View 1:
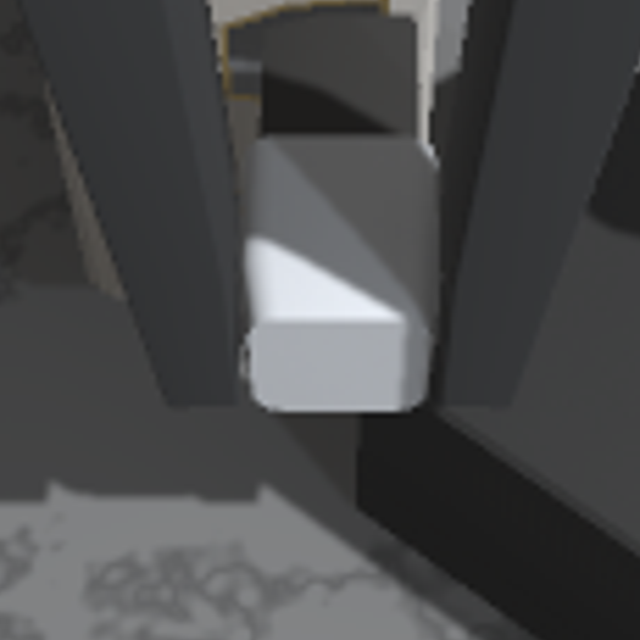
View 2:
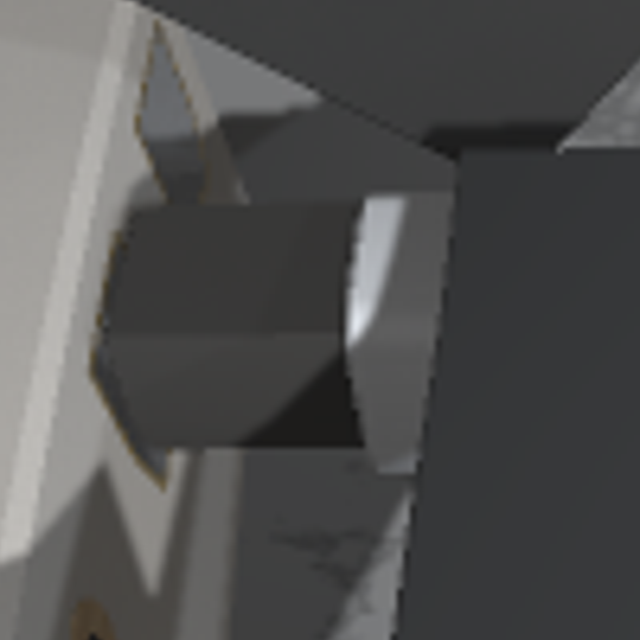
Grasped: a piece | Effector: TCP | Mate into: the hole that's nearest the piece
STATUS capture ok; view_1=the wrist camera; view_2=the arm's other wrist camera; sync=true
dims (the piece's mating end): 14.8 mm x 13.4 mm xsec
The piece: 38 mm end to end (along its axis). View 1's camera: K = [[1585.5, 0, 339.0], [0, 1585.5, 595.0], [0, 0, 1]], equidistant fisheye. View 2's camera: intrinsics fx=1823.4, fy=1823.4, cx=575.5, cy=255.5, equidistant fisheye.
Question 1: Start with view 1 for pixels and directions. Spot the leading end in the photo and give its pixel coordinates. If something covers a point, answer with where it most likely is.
(339, 60)

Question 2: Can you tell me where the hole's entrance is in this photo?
(304, 54)

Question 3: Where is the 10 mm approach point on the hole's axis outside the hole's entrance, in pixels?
(315, 128)

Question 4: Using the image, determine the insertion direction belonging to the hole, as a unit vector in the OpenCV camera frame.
[-0.12, -0.91, 0.40]

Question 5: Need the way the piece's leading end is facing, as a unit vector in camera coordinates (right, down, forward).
[0.00, -0.89, 0.46]

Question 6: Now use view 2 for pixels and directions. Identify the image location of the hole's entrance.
(137, 371)

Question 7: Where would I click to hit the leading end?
(139, 339)

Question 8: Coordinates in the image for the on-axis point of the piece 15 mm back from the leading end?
(332, 336)

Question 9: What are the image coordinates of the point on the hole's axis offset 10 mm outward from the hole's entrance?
(260, 352)

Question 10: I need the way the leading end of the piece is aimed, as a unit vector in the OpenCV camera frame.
[-1.00, 0.02, 0.04]

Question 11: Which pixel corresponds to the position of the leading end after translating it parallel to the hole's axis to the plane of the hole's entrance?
(123, 341)

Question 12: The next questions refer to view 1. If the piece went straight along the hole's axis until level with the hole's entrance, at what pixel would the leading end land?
(337, 51)

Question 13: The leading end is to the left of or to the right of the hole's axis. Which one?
Right

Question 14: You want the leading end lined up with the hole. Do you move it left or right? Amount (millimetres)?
3 mm left

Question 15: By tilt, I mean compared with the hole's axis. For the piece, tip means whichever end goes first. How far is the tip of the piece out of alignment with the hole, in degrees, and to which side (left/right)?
6 degrees, right

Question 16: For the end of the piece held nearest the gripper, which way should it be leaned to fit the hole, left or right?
right

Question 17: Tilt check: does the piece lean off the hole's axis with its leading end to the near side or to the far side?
Far side

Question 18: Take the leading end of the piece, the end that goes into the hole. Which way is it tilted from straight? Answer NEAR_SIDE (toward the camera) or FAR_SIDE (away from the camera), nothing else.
FAR_SIDE

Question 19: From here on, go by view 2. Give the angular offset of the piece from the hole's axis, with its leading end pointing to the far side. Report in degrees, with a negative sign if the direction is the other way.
-2

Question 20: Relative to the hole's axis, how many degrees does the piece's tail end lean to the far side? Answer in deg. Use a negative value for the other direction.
2

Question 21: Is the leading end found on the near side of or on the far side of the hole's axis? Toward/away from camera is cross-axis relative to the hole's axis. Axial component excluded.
Near side

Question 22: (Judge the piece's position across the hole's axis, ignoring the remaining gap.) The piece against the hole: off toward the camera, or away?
toward the camera
